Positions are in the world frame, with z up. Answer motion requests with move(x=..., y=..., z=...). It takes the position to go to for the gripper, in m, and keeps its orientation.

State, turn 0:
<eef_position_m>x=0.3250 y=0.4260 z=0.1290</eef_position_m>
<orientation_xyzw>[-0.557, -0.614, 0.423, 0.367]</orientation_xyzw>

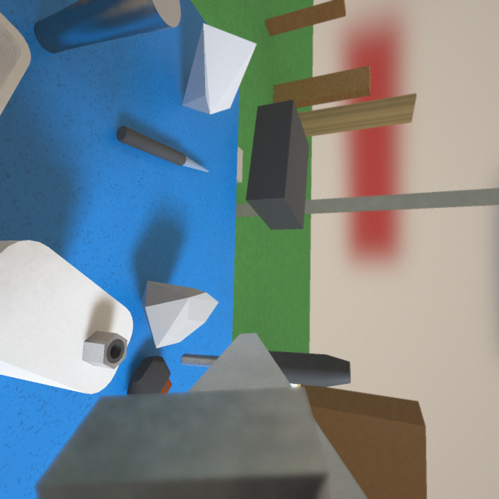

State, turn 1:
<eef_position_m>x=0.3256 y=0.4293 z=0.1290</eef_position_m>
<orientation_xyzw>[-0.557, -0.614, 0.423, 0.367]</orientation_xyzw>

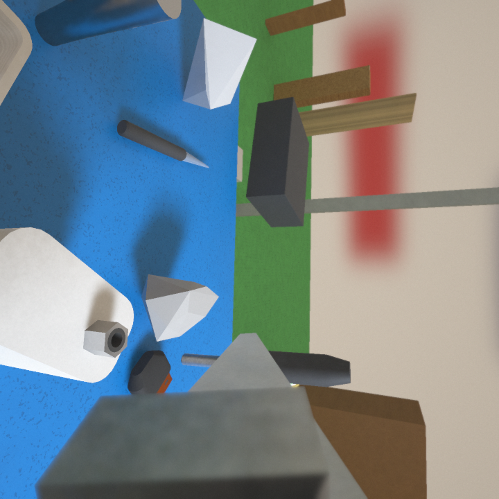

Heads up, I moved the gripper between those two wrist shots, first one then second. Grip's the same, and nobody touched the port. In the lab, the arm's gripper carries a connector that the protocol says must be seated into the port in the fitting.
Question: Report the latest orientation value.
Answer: [-0.557, -0.614, 0.423, 0.367]

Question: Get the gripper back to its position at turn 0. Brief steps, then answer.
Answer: Now at x=0.3256 y=0.4293 z=0.1290
Move by x=-0.0006 y=-0.0033 z=0.0000
x: 0.3256 - 0.0006 = 0.3250
y: 0.4293 - 0.0033 = 0.4260
z: 0.1290 + 0.0000 = 0.1290
Final answer: move(x=0.3250, y=0.4260, z=0.1290)

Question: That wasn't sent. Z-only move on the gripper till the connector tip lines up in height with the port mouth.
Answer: move(x=0.3256, y=0.4293, z=0.1193)
